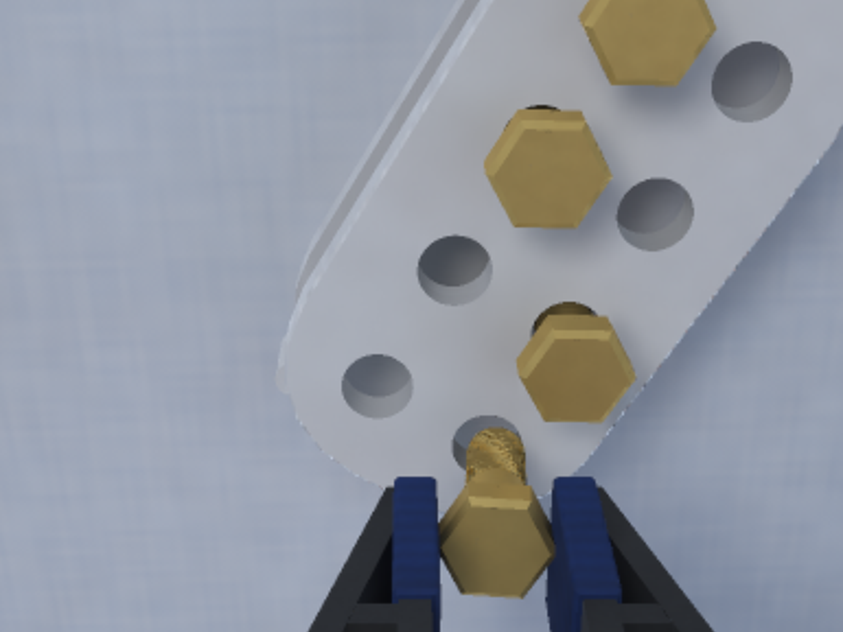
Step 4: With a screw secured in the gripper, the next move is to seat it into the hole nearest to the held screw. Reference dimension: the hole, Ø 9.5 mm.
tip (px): (495, 453)
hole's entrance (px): (486, 446)
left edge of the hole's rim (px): (451, 449)
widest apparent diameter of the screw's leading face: 57 px
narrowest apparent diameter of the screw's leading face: 52 px
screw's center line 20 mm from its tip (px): (495, 513)
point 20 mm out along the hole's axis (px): (495, 524)
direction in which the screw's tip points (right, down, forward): [0.06, -0.36, 0.93]
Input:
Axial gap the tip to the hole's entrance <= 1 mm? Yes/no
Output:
yes
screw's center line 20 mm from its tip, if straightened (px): (505, 532)
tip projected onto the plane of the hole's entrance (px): (495, 450)
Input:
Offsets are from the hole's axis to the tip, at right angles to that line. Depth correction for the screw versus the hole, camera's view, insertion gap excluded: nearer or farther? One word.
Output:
nearer
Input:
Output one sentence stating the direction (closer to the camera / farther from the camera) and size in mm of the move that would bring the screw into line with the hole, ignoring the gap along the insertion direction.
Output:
Move it 1 mm closer to the camera.
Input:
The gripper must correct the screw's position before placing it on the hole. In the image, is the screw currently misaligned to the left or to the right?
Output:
To the right
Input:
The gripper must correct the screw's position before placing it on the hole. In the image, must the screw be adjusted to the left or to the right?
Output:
To the left
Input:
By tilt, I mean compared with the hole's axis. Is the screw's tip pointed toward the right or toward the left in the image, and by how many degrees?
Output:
Toward the right, 3°
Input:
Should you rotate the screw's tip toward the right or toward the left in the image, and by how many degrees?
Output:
Toward the left, 3°
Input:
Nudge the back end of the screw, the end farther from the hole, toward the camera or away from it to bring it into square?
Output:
Away from it
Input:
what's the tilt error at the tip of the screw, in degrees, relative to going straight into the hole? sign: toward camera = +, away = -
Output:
-8°
